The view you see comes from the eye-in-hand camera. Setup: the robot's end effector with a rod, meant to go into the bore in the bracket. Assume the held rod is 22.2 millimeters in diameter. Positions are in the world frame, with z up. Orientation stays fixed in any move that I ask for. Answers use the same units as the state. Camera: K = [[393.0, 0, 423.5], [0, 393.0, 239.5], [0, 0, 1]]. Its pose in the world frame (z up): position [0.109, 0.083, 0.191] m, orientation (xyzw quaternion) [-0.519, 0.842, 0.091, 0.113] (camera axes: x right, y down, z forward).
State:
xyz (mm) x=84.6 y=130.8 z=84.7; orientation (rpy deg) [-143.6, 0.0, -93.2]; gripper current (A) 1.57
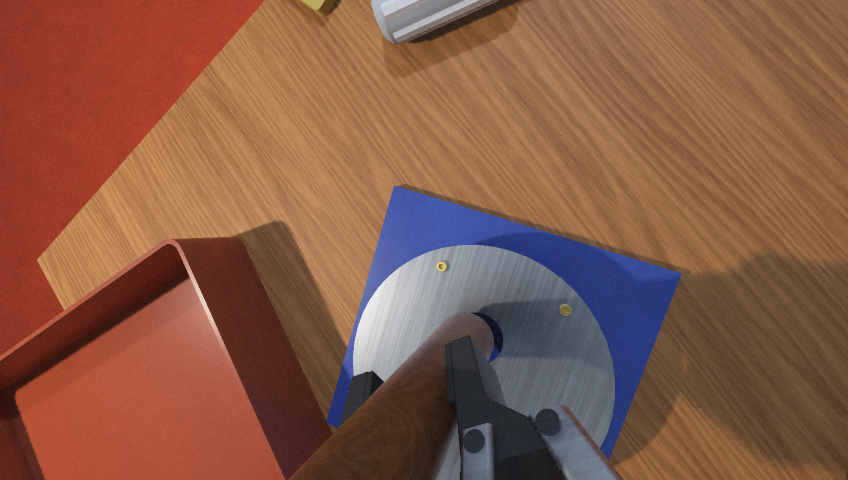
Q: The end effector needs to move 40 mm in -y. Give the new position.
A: x=84.6 y=90.8 z=84.7

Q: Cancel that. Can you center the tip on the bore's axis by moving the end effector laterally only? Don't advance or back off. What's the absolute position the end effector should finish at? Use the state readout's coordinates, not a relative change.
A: x=81.2 y=129.9 z=84.7

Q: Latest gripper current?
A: 1.57 A
